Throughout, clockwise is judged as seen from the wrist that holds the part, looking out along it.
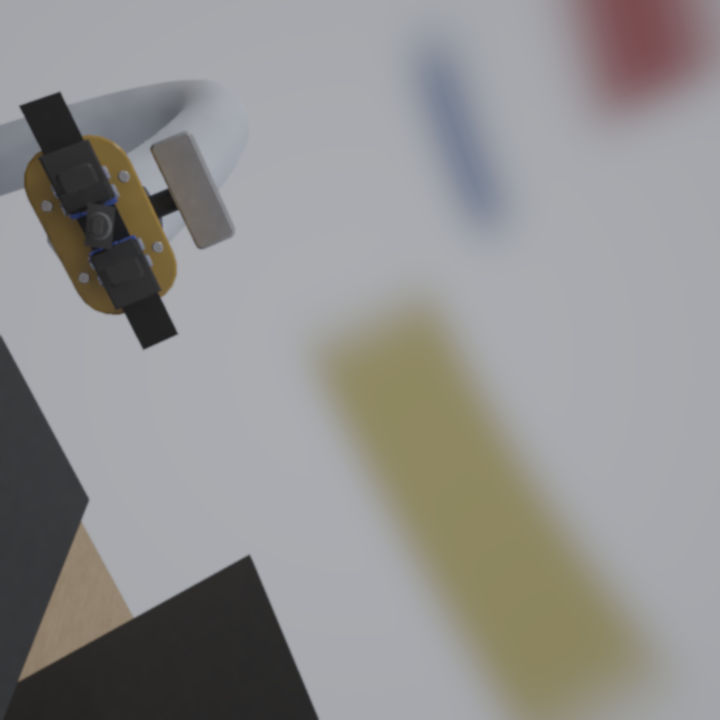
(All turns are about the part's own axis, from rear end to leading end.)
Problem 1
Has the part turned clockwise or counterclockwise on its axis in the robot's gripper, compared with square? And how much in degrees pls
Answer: 31° counterclockwise

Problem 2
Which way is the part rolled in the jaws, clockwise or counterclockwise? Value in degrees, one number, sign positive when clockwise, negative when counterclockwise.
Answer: -31
